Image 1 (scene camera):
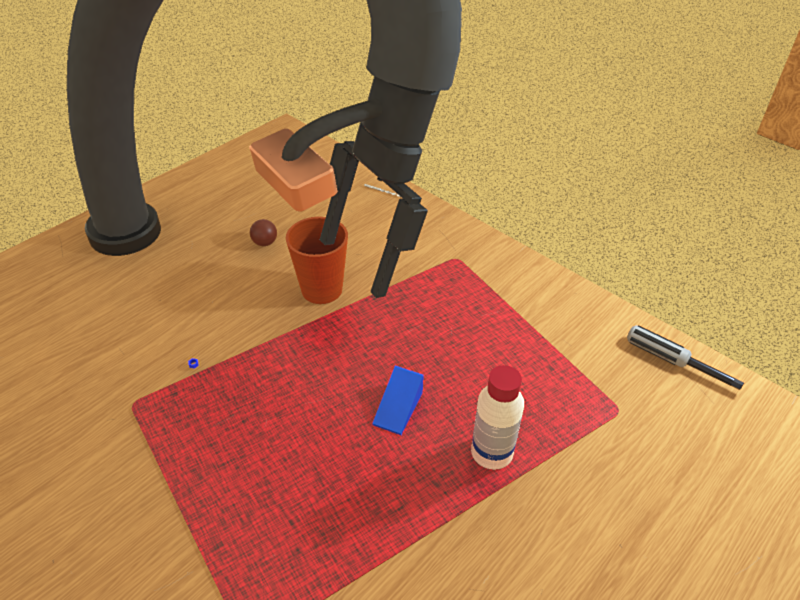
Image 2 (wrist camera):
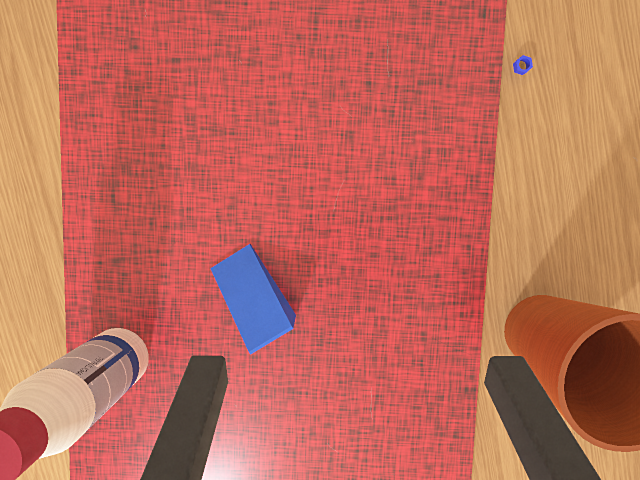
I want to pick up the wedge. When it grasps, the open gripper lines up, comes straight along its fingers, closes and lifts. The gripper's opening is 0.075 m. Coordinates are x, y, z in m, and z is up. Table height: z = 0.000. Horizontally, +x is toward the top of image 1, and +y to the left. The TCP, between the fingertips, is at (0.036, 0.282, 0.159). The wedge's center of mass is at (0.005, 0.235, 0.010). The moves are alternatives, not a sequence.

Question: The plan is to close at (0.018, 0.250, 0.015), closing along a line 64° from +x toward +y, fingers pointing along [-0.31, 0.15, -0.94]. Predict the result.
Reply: It's held firmly, and lifts cleanly.

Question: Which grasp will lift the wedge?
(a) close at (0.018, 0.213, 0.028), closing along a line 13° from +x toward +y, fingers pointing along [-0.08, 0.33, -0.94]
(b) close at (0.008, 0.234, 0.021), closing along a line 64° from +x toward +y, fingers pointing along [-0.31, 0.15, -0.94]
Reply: (b)

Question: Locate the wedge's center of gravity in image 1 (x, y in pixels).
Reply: (401, 396)
